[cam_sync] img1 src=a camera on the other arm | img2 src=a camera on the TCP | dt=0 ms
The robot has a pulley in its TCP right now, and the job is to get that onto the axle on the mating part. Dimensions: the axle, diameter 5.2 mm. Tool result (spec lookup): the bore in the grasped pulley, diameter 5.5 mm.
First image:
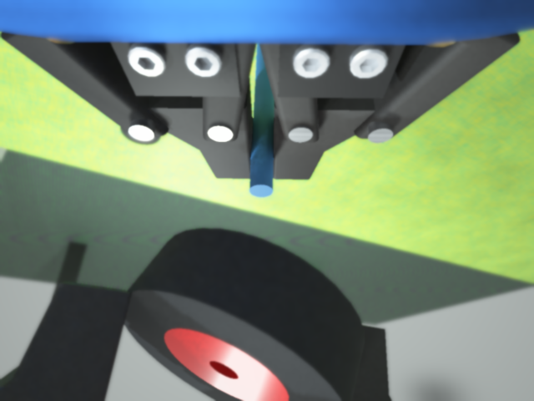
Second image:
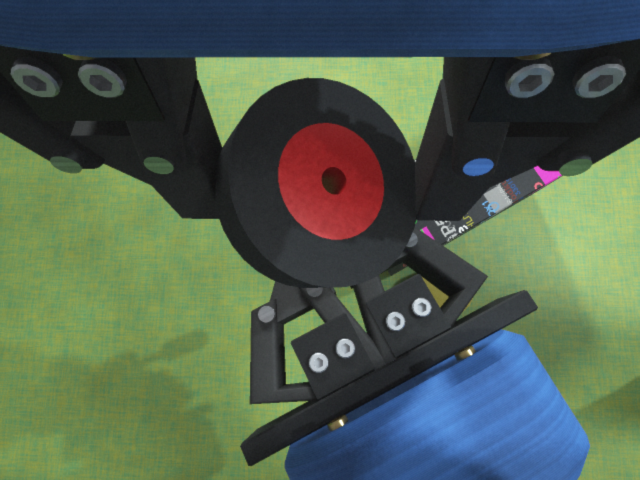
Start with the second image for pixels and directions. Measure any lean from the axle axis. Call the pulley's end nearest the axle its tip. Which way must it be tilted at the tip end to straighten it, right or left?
right

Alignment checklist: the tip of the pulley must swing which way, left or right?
right

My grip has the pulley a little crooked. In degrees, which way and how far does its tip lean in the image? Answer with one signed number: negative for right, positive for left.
27°

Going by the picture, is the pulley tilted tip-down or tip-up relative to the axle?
tip-up

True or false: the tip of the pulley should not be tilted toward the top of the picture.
True

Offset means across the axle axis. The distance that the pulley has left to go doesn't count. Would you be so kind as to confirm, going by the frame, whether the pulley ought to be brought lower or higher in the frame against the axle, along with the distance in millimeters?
Lower, 3.0 mm

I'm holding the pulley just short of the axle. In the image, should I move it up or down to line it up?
down

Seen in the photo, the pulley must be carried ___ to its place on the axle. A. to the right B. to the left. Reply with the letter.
A
